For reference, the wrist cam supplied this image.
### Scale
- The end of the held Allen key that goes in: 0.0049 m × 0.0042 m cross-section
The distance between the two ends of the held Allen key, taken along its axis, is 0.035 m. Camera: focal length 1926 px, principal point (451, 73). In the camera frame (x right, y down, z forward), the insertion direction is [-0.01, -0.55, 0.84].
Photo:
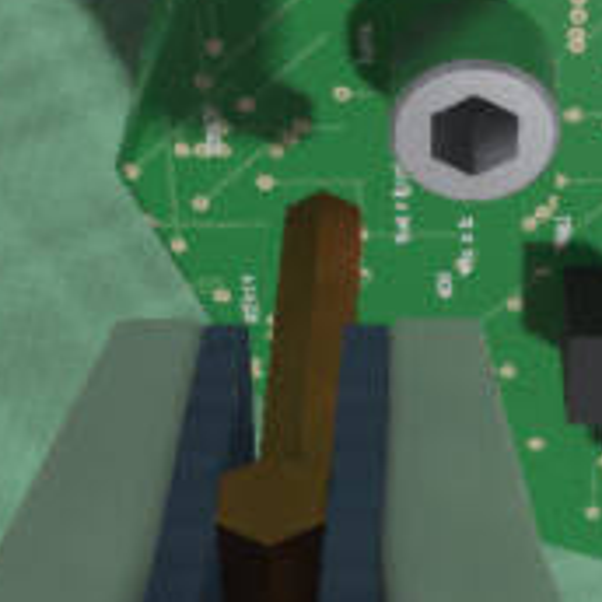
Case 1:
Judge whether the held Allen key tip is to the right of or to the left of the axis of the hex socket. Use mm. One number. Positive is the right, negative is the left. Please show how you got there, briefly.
Tip at (324, 220), hex socket at (474, 136)
Gap along the axis ≈ 0.2 mm
Pushed straight in, it lands at (324, 219)
Its miss has a component of 147.5 px to the left
Scale that way ≈ 18.07 px/mm
Offset = 147.5 / 18.07 = 8.2 mm
Answer: -8.2

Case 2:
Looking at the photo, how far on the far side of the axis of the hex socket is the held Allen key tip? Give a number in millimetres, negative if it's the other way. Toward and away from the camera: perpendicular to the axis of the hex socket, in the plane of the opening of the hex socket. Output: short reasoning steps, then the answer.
Tip at (324, 220), hex socket at (474, 136)
Gap along the axis ≈ 0.2 mm
Pushed straight in, it lands at (324, 219)
Its miss has a component of 86.9 px further from the camera
Scale that way ≈ 14.59 px/mm
Offset = 86.9 / 14.59 = 6.0 mm
Answer: 6.0

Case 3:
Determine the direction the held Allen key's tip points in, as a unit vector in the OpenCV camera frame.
[-0.01, -0.55, 0.84]

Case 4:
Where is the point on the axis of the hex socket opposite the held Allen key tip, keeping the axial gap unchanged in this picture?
(474, 137)

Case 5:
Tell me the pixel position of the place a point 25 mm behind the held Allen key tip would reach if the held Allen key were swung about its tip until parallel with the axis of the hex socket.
(297, 558)
